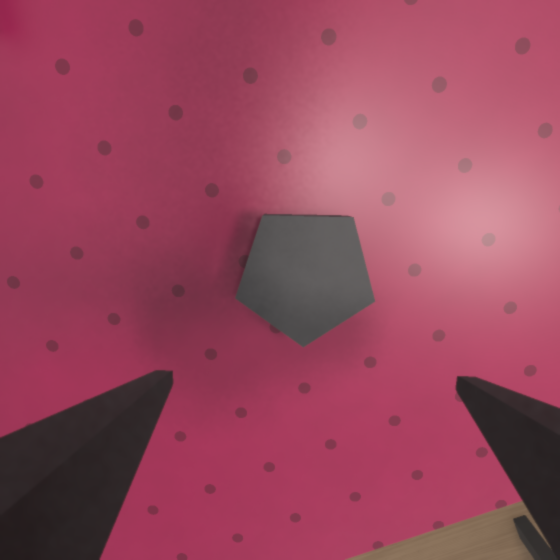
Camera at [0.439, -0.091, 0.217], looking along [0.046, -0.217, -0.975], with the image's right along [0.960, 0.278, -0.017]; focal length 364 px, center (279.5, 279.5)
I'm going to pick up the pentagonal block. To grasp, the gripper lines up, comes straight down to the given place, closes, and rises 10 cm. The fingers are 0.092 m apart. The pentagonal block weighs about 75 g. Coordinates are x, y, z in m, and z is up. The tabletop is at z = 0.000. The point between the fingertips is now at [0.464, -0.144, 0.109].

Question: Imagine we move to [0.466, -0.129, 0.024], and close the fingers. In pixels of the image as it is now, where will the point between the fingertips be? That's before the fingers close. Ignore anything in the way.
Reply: [314, 280]

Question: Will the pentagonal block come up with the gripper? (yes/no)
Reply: no

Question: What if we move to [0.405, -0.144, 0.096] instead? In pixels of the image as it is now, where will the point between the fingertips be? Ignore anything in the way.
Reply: [151, 318]

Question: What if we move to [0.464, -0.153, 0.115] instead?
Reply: [307, 412]
